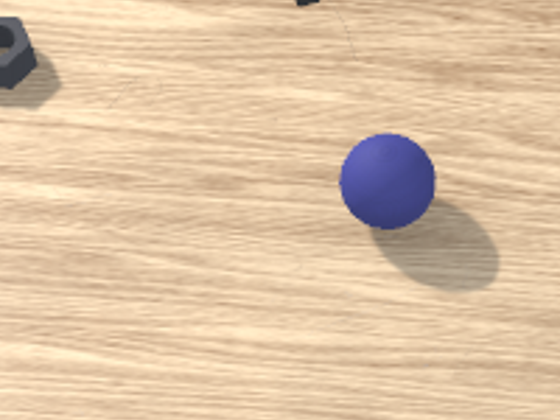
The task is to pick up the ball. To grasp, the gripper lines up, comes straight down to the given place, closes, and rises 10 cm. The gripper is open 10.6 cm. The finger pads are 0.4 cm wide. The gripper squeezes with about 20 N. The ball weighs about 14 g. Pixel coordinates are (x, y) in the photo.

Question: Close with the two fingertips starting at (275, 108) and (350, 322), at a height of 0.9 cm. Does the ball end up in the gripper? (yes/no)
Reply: no
